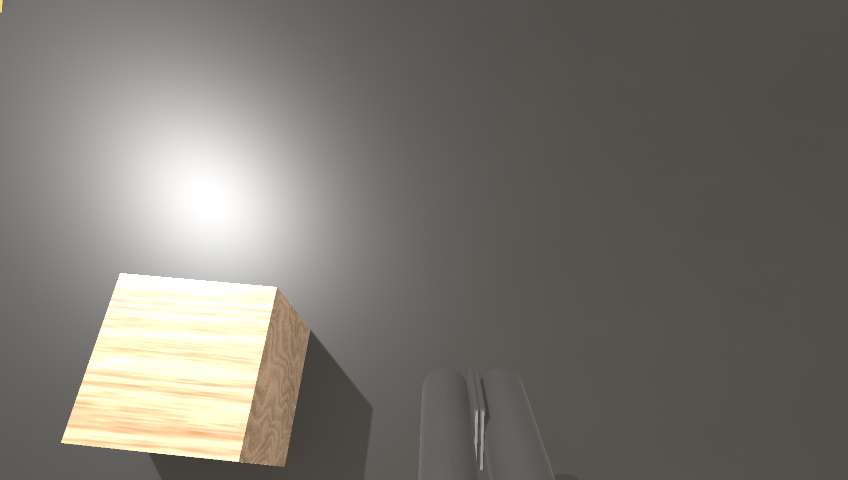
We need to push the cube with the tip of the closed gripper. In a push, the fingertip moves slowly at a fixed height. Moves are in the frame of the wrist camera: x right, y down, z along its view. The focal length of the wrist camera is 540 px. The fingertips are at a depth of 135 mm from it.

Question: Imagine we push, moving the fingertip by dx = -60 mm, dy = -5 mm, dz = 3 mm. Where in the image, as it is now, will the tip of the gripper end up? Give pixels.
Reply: [238, 371]

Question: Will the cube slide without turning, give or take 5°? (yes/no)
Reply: yes
